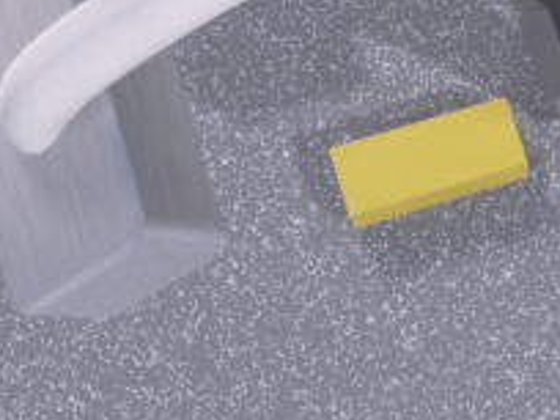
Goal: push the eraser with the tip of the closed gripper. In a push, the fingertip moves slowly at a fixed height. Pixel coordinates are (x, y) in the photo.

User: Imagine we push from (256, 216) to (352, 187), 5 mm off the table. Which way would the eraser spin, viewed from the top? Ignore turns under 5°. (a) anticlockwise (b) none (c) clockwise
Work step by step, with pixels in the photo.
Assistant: In the photo, it goes mostly right.
The center of mass is at (429, 163).
The push's line passes through the center of mass.
Pushing right, through the center of mass, slides it with almost no turn.
Answer: b
